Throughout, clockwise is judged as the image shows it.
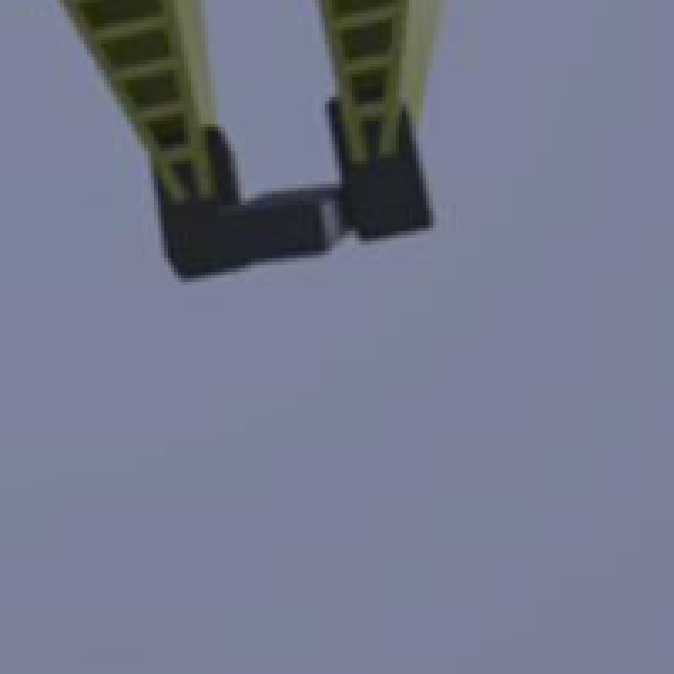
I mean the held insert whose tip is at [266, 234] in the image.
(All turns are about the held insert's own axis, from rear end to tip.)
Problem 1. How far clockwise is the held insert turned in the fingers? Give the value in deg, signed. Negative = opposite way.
+4.8
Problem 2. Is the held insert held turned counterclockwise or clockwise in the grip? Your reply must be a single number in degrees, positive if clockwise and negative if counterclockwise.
+4.8
